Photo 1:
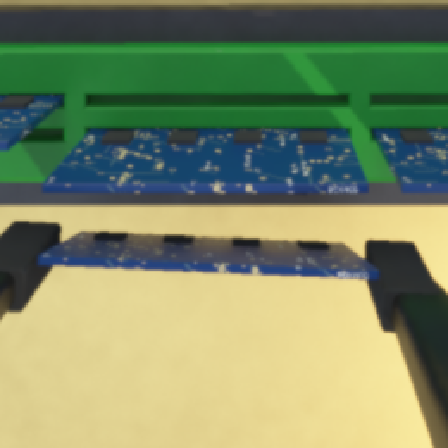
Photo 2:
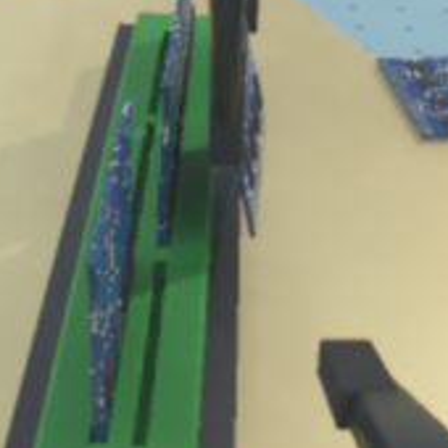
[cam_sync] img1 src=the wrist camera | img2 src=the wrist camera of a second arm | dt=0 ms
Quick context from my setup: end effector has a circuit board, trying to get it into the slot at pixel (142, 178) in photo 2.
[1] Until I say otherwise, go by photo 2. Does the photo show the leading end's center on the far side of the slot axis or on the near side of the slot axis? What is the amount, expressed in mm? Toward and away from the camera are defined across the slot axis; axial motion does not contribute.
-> near side, 1.7 mm
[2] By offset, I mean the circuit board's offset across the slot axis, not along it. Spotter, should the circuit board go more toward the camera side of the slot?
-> No
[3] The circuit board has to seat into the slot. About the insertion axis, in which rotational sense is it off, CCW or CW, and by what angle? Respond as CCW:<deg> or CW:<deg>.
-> CW:3
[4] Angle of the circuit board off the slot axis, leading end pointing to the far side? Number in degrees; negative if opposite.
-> -3
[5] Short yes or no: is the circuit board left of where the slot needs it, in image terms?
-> No
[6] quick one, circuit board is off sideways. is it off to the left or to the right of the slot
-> to the right
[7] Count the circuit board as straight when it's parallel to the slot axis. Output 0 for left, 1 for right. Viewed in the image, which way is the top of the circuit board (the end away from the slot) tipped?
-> 0
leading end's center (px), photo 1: [212, 240]
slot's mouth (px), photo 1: [217, 101]
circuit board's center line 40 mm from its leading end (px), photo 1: [209, 261]
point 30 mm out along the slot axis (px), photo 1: [209, 130]
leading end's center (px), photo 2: [259, 175]
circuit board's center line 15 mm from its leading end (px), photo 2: [248, 125]
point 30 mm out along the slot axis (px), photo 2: [143, 76]
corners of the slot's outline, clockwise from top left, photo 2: [147, 122], [156, 123], [136, 245], [125, 244]
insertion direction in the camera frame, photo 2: [-0.03, 0.90, 0.44]
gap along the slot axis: 3.3 mm
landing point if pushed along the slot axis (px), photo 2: [258, 186]
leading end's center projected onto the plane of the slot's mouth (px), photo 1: [213, 235]
